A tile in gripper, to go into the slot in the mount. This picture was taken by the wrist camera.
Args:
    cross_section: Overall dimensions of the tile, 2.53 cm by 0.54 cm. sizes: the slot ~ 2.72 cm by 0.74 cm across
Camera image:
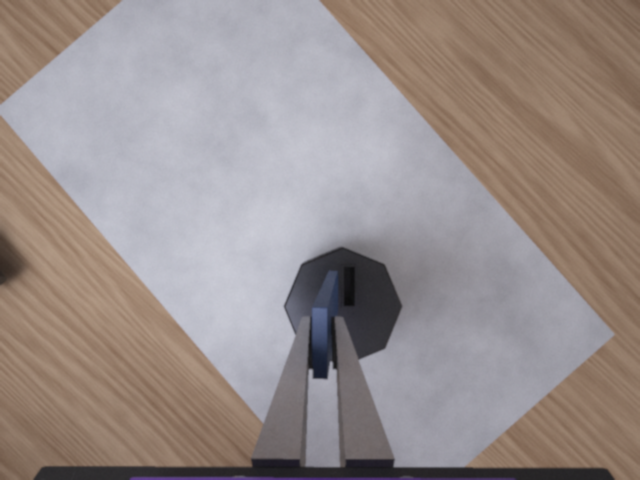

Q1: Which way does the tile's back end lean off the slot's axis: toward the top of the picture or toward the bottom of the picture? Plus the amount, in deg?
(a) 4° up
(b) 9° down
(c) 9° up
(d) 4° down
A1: d
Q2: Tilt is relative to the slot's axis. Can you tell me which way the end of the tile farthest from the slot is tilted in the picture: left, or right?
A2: Left
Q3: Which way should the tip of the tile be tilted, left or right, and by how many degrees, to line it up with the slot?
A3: Left, 5 degrees
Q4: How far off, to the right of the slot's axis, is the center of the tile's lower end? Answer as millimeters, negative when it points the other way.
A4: -11.8
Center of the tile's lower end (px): (333, 290)
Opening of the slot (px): (349, 286)
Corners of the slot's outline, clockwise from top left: (343, 266), (354, 266), (354, 305), (343, 305)
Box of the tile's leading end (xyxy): [329, 270, 337, 310]
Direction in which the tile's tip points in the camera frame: [0.10, -0.05, 0.99]
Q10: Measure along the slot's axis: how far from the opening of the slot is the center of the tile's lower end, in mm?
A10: Can't tell exactly from nearly end-on: roughly 5 to 29 mm. A side view would help.
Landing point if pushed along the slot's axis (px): (332, 286)
